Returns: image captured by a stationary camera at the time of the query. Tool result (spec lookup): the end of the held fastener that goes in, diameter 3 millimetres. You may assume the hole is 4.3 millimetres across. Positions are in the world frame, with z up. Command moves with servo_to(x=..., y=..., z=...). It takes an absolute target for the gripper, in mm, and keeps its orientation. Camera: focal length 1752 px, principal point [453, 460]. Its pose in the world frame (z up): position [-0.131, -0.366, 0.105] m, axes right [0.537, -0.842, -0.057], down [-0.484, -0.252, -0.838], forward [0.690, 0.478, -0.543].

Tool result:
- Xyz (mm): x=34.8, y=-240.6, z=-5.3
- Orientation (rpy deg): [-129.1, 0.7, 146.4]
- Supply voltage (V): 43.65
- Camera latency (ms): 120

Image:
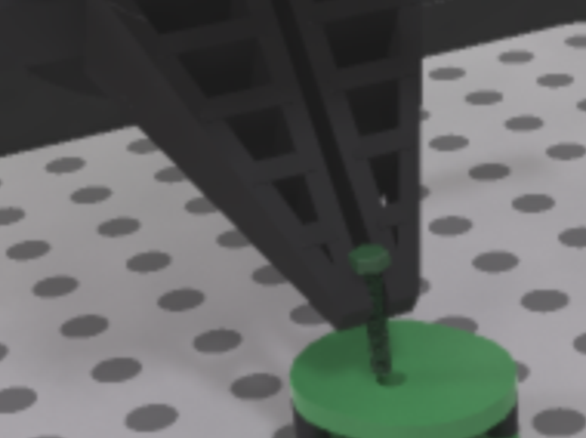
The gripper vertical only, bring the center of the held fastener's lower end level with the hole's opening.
servo_to(x=34.8, y=-240.6, z=-6.7)
